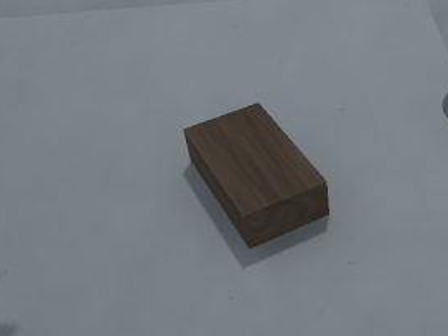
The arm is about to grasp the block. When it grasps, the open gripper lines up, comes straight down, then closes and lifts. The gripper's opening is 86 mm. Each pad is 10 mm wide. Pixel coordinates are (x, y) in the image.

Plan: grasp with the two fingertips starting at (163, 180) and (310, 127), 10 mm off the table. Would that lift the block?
Yes
